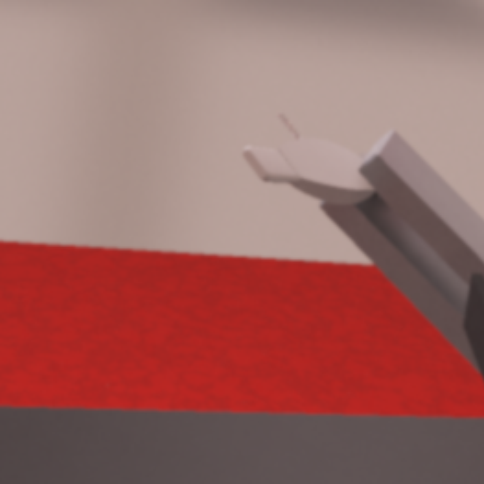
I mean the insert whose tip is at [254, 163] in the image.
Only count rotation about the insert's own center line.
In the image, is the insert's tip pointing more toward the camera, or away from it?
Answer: Toward

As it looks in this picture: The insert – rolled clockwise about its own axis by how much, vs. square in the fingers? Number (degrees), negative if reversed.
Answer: 0
